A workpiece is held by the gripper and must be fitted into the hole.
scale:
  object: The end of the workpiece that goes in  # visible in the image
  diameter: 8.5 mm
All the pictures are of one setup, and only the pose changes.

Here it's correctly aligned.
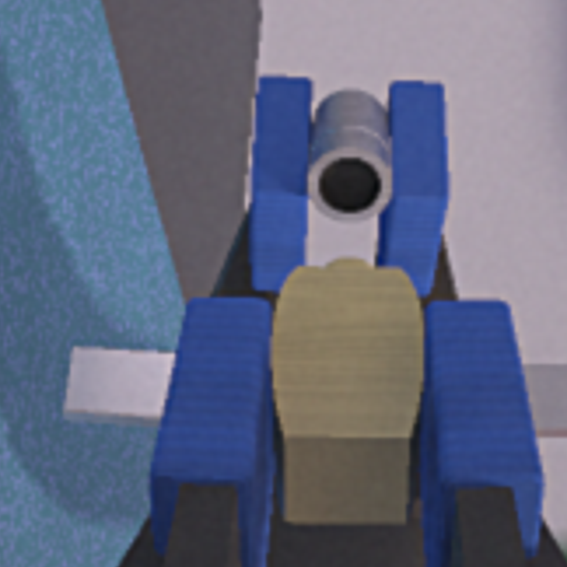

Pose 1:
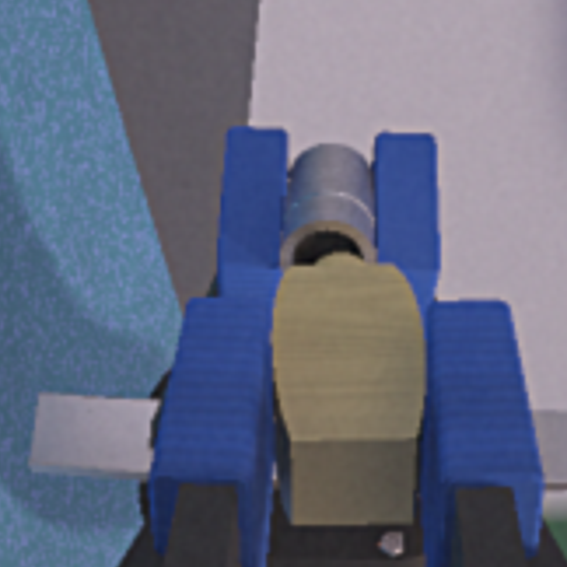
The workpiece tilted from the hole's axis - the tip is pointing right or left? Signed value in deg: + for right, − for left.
-3

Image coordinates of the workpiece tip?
[340, 279]

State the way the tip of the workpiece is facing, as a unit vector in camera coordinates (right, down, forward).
[-0.03, -0.31, 0.95]

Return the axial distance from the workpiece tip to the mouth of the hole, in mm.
4.7

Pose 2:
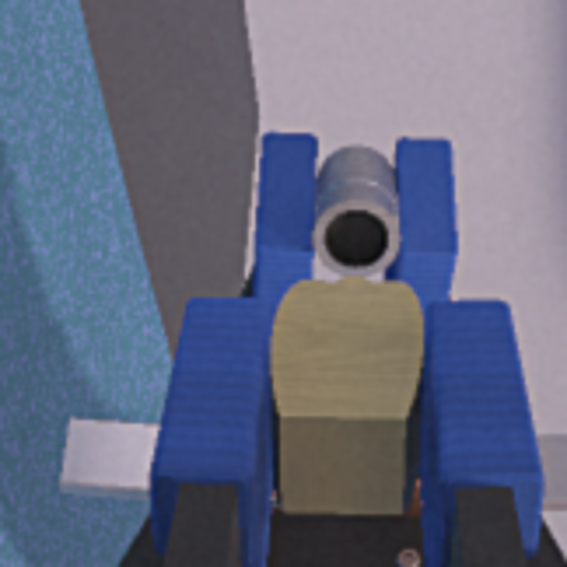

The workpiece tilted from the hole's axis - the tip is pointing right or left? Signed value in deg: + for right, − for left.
2

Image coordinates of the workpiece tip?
[354, 304]

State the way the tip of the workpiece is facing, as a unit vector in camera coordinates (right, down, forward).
[0.04, -0.17, 0.99]

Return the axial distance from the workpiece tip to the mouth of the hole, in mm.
21.9

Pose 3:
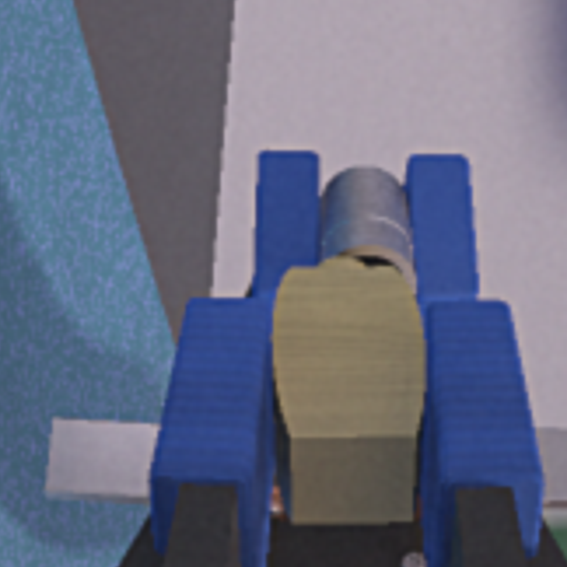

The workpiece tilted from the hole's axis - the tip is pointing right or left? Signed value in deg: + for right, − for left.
-1

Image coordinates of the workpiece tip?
[340, 283]

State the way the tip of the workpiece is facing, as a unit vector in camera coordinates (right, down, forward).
[-0.03, -0.29, 0.96]

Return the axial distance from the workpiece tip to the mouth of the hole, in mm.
1.2
